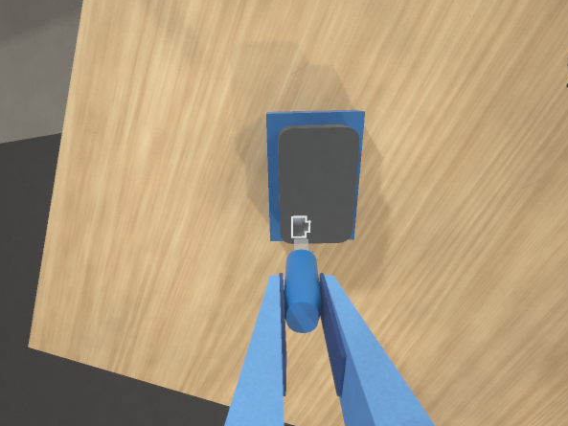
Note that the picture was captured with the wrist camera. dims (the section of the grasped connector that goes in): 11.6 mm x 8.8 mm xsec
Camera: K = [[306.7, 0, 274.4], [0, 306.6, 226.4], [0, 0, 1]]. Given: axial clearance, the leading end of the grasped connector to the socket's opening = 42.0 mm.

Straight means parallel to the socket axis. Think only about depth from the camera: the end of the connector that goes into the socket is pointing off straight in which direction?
Away from the camera
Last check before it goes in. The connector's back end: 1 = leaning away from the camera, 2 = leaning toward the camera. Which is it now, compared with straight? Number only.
2
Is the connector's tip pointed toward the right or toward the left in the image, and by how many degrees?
Toward the right, 3.7°
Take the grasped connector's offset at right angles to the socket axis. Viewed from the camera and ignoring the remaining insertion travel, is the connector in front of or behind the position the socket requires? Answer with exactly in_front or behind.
in_front
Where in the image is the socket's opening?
(299, 227)
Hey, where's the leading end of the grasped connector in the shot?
(300, 249)
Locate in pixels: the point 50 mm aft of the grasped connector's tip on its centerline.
(302, 317)
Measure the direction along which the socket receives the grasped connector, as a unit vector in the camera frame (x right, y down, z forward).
[0.00, -0.39, 0.92]
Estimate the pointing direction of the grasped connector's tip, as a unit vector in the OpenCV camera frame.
[0.07, -0.37, 0.93]
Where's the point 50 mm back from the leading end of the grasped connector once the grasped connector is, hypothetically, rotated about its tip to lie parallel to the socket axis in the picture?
(312, 320)
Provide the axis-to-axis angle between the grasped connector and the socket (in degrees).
4.1 degrees
